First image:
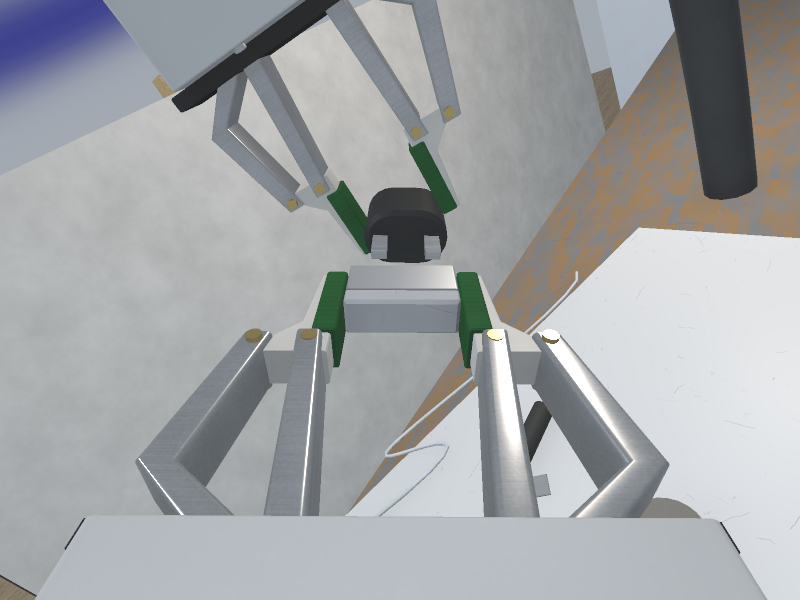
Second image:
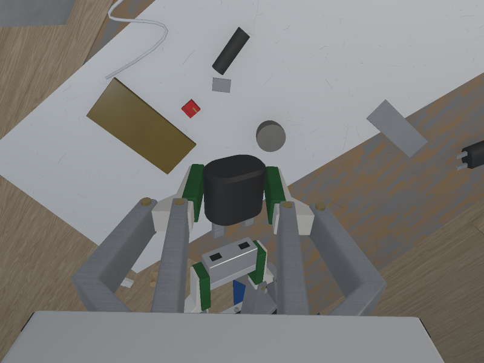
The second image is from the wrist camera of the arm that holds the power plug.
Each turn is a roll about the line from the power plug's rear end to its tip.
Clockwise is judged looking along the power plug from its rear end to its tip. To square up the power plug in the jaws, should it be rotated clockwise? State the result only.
yes

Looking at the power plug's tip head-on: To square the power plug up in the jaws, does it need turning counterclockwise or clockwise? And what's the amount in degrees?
counterclockwise, 30 degrees
